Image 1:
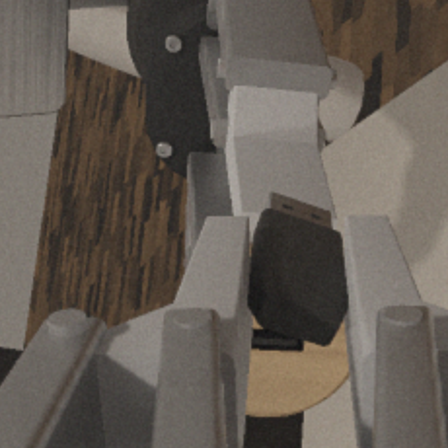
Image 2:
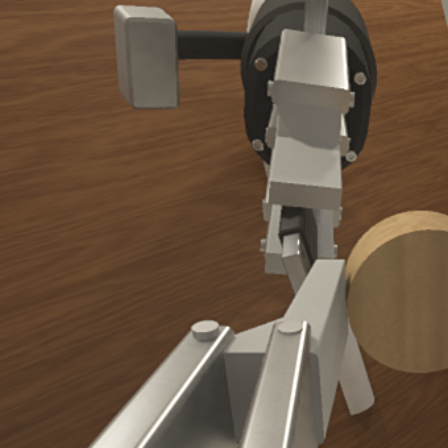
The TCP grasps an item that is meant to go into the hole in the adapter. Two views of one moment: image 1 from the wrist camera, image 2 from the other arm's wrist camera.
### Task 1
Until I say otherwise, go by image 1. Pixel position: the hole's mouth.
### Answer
(274, 339)
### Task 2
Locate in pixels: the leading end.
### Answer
(297, 211)
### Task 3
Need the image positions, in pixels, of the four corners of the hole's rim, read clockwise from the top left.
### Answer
(245, 327), (306, 330), (303, 352), (242, 349)
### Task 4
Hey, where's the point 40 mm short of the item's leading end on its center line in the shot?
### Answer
(298, 307)
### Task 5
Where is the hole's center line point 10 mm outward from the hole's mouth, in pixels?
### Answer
(281, 364)
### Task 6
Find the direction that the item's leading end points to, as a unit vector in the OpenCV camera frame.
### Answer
[-0.02, -0.43, 0.90]
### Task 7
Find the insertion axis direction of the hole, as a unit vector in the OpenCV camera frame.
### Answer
[-0.16, -0.42, 0.89]
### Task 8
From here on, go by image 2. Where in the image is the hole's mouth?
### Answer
(413, 276)
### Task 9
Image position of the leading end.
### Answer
(296, 276)
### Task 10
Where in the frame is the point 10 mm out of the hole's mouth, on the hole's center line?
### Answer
(408, 262)
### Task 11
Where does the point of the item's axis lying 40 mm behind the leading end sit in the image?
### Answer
(300, 209)
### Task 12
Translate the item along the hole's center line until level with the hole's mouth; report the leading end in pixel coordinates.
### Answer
(296, 283)
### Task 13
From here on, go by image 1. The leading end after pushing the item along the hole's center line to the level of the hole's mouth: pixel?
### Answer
(293, 203)
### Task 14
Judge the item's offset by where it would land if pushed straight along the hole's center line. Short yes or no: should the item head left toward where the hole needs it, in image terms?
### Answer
Yes
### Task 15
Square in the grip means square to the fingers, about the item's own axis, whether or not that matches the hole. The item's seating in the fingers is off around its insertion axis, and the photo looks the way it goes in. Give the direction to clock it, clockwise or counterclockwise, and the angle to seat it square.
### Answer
counterclockwise, 20°
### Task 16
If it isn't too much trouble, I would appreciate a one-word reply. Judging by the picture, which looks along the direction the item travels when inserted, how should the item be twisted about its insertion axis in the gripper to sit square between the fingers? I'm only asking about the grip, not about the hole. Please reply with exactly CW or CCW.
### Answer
CCW
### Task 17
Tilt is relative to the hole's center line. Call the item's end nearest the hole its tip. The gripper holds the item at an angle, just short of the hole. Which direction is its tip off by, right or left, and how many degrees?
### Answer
Right, 8 degrees
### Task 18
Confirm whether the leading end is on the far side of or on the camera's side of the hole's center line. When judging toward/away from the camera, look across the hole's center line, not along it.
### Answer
Camera's side
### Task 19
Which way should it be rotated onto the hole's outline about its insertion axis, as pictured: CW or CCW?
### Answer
CCW
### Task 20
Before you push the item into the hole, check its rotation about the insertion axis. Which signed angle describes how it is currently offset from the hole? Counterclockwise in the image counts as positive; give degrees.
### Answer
-12°
